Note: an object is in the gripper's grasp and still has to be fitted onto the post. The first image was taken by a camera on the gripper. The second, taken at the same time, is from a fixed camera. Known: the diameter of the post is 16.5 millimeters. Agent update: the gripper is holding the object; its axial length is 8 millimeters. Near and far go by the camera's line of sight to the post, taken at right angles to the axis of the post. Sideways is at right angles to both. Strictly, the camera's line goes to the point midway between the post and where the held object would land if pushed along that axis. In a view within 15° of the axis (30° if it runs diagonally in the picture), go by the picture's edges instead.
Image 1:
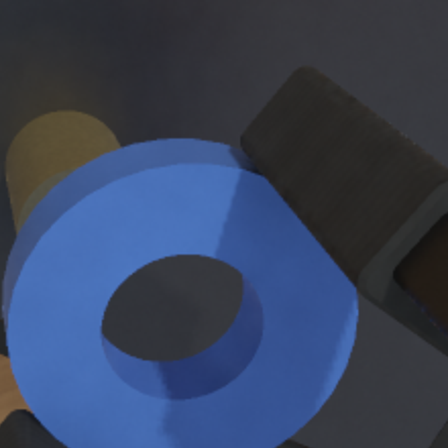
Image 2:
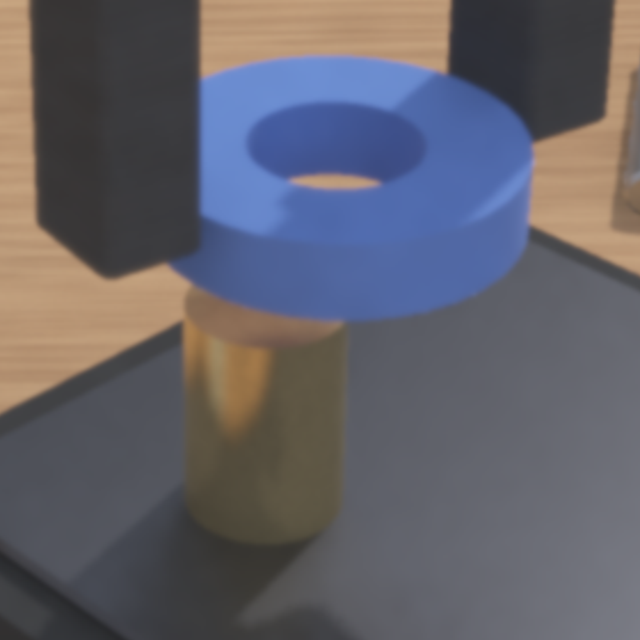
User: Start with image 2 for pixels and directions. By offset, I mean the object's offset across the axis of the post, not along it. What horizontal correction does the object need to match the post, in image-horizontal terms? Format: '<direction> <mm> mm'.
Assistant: left 6.4 mm
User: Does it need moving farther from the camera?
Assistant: Yes.
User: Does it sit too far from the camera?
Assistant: No.
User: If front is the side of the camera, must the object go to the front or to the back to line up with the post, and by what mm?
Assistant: To the back, 4.6 mm.
